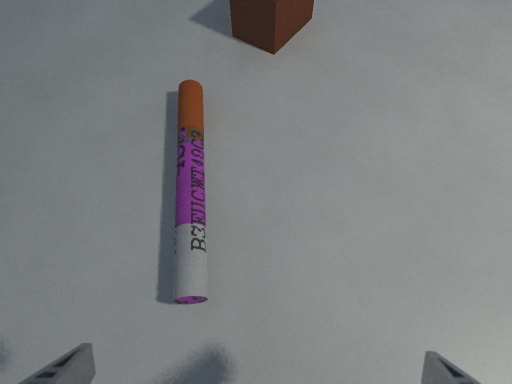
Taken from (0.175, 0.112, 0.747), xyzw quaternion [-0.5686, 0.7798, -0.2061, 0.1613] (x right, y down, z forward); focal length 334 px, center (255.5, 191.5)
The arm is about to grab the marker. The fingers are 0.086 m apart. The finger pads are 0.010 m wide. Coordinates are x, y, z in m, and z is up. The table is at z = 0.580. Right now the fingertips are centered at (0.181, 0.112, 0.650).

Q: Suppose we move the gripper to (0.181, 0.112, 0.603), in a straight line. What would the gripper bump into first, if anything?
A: Nothing

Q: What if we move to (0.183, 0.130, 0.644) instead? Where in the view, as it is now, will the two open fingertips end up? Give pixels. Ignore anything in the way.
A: (35, 374) and (349, 382)

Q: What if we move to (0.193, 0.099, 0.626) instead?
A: (159, 313) and (410, 318)

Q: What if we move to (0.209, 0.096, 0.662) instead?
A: (124, 231) and (437, 235)
